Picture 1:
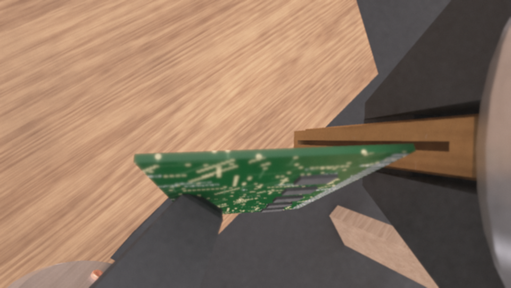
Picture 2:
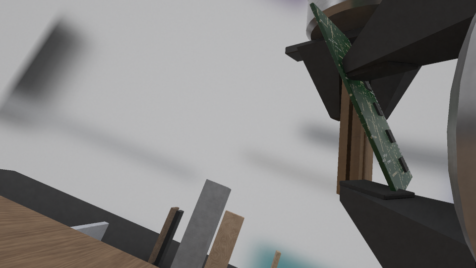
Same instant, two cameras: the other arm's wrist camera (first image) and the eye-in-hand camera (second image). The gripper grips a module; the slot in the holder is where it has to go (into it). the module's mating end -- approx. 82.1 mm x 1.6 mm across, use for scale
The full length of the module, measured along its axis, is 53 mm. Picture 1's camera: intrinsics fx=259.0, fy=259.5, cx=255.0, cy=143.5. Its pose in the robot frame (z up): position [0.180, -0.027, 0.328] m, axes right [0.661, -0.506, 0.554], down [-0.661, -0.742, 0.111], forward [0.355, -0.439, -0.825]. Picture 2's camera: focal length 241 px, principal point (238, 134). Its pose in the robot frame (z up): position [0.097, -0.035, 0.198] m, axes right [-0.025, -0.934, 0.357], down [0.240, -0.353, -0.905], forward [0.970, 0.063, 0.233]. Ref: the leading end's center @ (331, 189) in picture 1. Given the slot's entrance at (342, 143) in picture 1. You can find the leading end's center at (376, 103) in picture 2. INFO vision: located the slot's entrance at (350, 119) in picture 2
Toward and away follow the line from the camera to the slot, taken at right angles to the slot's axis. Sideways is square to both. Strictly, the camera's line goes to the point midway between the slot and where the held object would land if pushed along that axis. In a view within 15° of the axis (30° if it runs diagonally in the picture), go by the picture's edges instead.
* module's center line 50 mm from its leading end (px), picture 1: (182, 199)
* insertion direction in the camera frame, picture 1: [0.97, 0.02, 0.25]
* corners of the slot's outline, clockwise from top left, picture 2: (351, 55), (355, 54), (349, 185), (345, 185)
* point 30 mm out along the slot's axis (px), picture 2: (331, 111)
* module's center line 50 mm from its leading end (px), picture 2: (351, 92)
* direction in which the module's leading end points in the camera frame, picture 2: [0.64, -0.01, 0.77]
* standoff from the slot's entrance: 7.9 mm
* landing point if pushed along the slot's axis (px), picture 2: (380, 106)
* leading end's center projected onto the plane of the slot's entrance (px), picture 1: (352, 189)
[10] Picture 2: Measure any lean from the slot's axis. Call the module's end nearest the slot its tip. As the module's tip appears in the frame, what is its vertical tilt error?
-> Tip tilted up
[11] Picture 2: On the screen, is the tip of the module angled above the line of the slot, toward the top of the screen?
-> Yes
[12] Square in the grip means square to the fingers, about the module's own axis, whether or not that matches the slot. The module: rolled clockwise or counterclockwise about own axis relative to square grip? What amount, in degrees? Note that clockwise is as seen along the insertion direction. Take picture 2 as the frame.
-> counterclockwise, 23 degrees
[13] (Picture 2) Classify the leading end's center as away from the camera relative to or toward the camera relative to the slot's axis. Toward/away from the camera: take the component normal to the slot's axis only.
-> toward
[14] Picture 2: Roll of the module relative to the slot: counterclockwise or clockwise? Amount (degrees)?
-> counterclockwise, 23 degrees
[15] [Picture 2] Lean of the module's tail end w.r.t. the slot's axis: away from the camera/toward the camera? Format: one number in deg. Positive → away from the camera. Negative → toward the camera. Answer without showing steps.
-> -6
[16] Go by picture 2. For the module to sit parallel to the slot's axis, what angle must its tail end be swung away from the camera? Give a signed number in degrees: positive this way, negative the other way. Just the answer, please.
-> 6
